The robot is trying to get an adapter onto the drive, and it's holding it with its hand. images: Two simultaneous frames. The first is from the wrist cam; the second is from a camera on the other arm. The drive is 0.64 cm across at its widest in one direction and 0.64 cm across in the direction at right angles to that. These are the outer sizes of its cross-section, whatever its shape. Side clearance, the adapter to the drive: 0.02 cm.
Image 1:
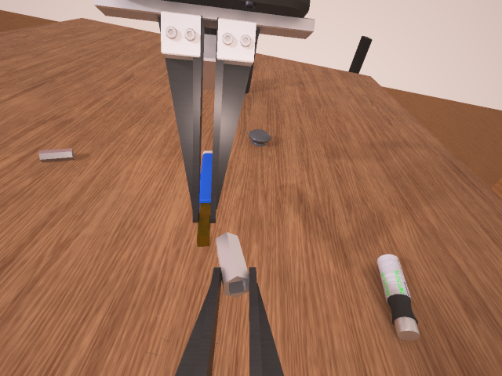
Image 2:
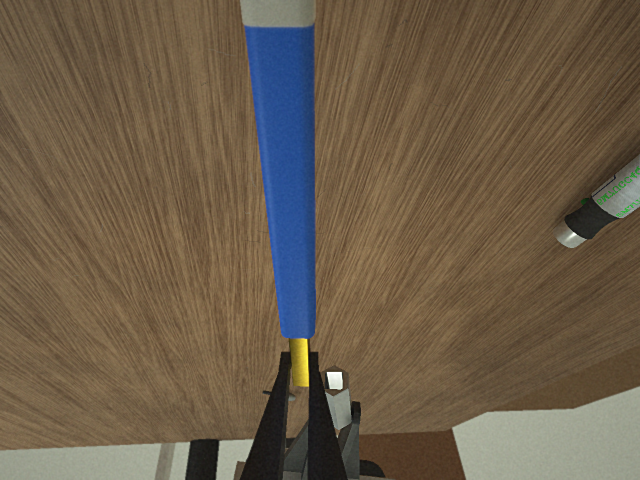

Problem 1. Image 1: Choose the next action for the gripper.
Tilt the adapter's rear end 6 degrees left, pivoting on its leading end. Shift the adapter 12.0 mm left. Then guide it straight on.

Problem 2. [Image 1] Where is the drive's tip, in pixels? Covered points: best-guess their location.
(203, 241)

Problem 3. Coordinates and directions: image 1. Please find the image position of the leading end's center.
(227, 241)

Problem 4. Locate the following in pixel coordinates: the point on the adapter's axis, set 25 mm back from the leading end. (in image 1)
(235, 278)

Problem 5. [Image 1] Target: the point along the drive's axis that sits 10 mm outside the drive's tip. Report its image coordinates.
(202, 255)

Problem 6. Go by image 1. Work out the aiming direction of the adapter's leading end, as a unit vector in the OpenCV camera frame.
[-0.22, -0.47, 0.86]

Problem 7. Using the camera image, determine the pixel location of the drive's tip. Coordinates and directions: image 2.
(302, 378)

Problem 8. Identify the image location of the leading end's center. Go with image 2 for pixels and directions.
(333, 380)

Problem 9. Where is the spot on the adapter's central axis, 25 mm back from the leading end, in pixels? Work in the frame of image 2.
(338, 409)

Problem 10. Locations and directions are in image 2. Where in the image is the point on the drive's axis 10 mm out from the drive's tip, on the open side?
(302, 390)

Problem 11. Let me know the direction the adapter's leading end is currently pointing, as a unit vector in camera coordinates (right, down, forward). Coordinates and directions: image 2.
[-0.10, -0.76, -0.64]

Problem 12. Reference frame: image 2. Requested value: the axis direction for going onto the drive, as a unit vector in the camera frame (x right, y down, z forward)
[0.00, -0.76, -0.65]

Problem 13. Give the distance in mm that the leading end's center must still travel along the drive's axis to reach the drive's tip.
0.7 mm

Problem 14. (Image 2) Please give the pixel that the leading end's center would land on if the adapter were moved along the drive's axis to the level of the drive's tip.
(333, 379)

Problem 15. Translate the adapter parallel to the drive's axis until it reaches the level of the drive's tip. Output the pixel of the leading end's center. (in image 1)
(226, 240)
